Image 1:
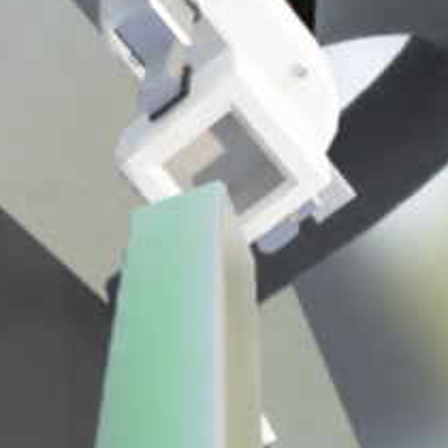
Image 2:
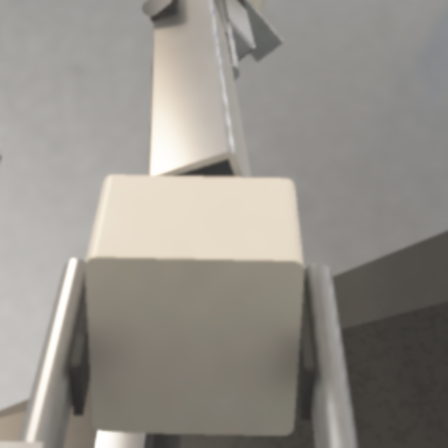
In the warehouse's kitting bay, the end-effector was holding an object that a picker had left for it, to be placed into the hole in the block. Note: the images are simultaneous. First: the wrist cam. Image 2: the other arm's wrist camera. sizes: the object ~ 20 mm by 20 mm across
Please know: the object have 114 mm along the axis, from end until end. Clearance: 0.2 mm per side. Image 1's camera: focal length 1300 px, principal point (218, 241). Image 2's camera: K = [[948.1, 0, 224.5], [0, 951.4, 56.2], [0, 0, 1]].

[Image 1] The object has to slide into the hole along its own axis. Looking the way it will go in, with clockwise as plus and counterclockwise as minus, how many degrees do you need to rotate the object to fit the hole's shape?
-19°
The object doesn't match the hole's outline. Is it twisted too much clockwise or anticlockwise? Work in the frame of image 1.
clockwise
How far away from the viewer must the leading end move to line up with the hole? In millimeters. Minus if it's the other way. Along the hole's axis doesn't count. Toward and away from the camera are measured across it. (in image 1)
-4.2
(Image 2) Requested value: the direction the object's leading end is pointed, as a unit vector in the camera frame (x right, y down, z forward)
[0.06, 0.37, -0.93]
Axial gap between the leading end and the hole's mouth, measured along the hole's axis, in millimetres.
29.4 mm
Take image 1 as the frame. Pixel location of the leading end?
(192, 237)
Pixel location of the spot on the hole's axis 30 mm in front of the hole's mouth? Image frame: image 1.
(223, 220)
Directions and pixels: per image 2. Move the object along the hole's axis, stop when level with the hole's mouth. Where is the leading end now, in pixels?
(199, 288)
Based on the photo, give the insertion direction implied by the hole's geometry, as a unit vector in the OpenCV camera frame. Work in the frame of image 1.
[0.00, -0.34, 0.94]
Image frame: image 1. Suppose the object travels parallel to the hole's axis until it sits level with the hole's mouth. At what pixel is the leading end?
(195, 193)
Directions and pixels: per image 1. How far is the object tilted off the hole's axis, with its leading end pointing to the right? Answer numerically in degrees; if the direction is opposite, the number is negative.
0
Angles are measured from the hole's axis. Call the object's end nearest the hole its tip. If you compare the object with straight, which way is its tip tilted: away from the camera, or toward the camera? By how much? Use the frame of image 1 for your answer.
Toward the camera, 5 degrees
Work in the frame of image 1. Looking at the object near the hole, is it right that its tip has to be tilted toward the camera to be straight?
No
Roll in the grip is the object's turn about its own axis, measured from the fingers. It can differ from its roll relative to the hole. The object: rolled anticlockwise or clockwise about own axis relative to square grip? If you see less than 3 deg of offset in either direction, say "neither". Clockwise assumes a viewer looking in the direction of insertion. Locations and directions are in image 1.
anticlockwise
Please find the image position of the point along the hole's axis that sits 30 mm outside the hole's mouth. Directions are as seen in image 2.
(200, 172)
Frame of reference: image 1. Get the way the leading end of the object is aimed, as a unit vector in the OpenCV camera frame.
[0.00, -0.42, 0.91]
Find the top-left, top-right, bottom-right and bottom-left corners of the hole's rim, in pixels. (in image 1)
(158, 169), (230, 112), (287, 182), (216, 236)
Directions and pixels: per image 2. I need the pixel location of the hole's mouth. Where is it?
(196, 256)
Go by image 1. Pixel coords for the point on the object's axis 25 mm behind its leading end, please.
(189, 294)
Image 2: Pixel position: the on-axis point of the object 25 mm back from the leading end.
(199, 149)
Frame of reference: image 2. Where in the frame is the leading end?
(203, 202)
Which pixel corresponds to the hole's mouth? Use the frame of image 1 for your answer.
(223, 175)
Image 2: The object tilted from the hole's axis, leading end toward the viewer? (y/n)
yes
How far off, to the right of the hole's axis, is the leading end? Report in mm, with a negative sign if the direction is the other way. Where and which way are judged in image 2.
0.9
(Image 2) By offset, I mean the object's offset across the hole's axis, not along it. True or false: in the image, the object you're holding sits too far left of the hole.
False
